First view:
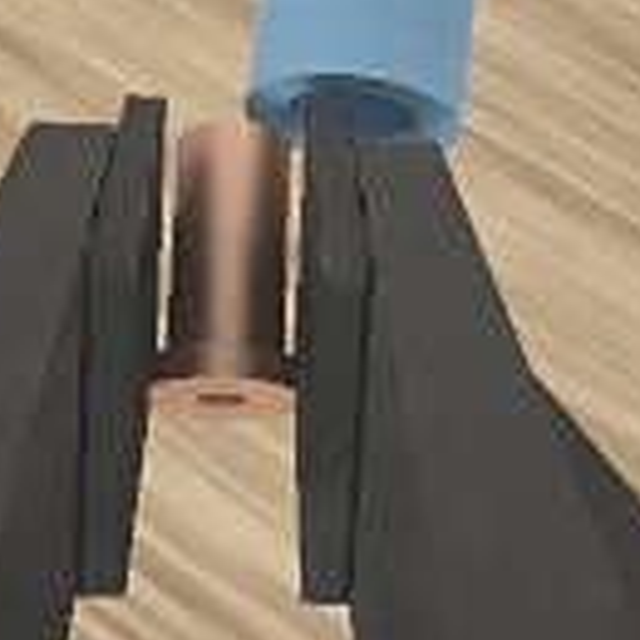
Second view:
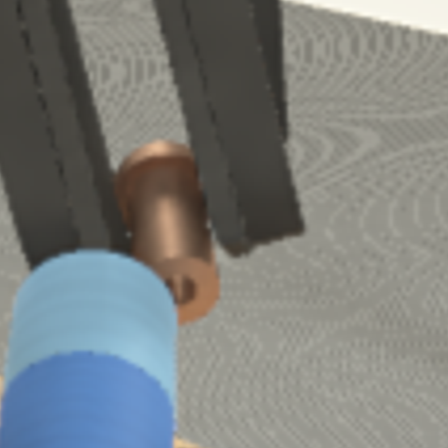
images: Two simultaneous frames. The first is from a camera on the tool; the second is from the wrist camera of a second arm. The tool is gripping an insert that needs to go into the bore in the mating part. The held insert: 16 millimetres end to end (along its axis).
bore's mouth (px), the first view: (352, 120)
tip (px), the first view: (234, 143)
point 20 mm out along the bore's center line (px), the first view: (311, 438)
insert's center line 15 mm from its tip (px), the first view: (223, 380)
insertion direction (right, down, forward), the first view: [0.11, -0.91, 0.41]
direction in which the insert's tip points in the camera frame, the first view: [0.02, -0.91, 0.41]
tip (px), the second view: (178, 291)
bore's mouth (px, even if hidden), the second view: (95, 318)
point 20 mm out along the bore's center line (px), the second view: (105, 185)
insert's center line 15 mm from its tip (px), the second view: (164, 193)
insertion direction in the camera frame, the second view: [-0.01, 0.66, -0.75]
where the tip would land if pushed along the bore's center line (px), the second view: (178, 307)
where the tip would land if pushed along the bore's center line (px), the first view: (240, 109)

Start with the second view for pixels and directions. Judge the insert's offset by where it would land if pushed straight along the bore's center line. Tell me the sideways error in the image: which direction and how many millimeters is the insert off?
Right, 6.8 mm

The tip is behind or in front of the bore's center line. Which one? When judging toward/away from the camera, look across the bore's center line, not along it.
in front

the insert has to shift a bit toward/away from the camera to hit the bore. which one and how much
away, 1.6 mm
